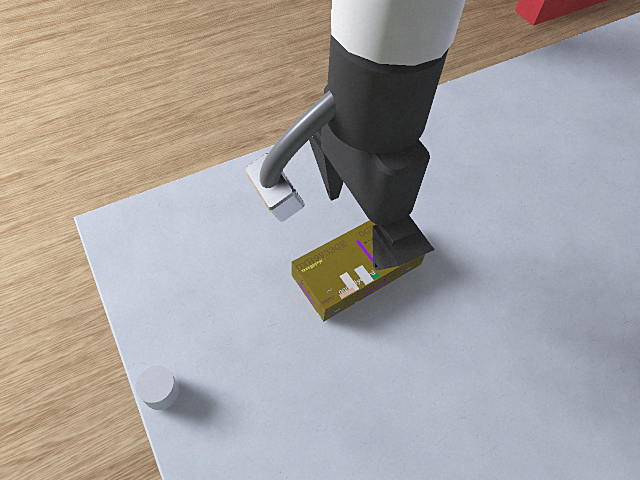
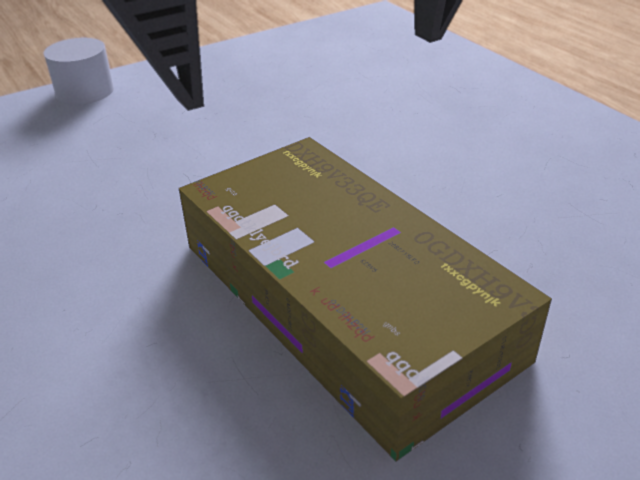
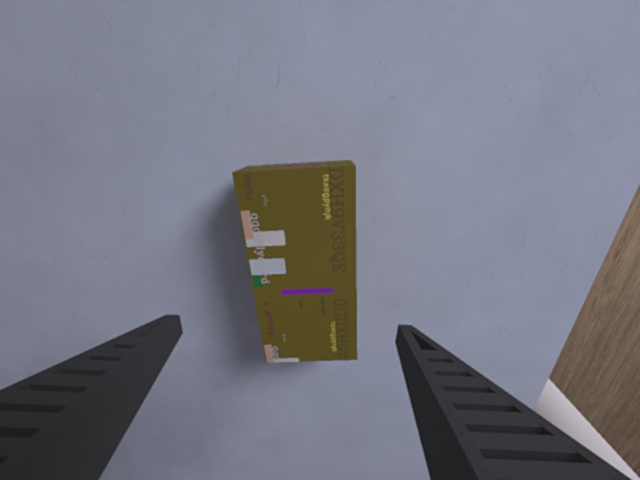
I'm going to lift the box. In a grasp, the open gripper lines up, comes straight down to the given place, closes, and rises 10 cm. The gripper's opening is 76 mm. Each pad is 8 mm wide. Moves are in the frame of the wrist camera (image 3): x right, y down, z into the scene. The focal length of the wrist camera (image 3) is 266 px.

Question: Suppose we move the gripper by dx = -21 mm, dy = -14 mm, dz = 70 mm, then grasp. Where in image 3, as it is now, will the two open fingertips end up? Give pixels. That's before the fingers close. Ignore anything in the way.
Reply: [205, 264] and [329, 269]

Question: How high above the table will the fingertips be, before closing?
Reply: 14 mm

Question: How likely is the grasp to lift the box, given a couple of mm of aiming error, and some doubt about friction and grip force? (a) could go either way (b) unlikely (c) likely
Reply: b

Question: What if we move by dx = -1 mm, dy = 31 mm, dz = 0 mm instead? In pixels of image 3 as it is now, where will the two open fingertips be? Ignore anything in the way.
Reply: [179, 411] and [394, 421]

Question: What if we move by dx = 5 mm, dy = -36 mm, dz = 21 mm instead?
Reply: [219, 225] and [394, 232]

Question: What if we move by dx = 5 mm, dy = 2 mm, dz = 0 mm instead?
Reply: [195, 329] and [410, 339]

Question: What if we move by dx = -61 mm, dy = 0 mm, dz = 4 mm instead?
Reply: [20, 320] and [226, 329]

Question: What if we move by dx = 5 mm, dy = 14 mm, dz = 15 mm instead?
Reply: [212, 345] and [397, 353]

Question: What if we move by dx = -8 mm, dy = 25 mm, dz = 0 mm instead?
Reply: [158, 394] and [373, 404]

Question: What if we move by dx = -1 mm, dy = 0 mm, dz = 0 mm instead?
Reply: [177, 323] and [392, 333]
